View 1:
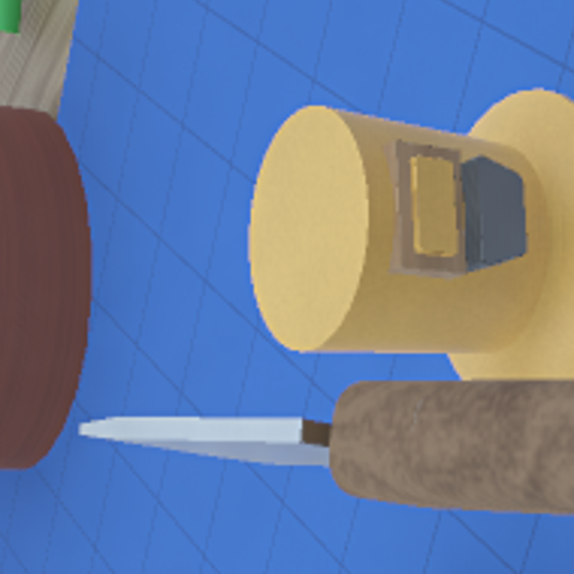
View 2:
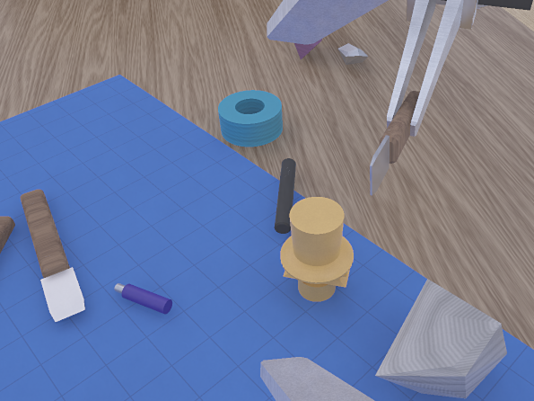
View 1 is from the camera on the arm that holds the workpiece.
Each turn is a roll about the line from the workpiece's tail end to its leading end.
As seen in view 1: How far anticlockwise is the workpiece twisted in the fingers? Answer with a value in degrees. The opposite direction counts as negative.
-7

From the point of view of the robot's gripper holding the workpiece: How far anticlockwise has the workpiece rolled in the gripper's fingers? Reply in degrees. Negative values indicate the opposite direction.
-7

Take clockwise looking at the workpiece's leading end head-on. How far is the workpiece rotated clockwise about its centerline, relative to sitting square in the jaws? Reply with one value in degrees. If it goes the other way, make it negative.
-7

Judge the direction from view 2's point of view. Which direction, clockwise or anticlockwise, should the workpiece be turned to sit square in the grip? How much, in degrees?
Clockwise, 7°
